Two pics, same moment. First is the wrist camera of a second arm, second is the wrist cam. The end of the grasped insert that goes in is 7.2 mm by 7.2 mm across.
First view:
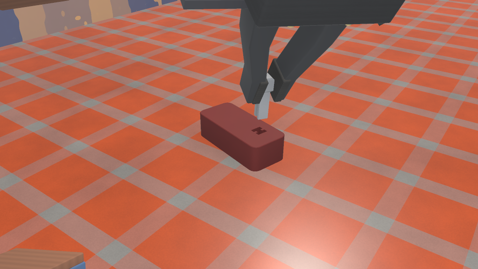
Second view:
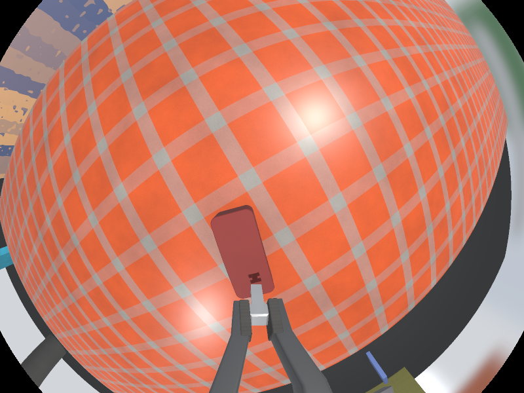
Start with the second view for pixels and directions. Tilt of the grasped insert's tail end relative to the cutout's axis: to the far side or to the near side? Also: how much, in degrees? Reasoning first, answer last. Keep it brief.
If it were straight, the grasped insert would be seen about 34° from end-on
It's seen about 38° from end-on
Its tail end leans 38 - 34 = 4° to the far side, so its tip points to the near side
So: Far side, 4 degrees
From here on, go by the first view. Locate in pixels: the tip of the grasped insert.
(260, 116)
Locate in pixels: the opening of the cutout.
(259, 130)
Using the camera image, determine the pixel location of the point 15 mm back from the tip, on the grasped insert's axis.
(262, 98)
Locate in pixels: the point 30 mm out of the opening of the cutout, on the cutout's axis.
(260, 92)
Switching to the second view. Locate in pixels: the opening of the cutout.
(254, 278)
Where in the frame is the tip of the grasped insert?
(255, 288)
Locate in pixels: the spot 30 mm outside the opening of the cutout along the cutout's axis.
(256, 302)
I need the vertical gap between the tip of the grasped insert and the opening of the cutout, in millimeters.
11.8 mm
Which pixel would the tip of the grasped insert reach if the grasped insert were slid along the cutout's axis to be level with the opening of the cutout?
(255, 279)
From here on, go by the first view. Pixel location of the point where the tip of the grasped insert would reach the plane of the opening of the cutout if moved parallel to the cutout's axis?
(260, 131)
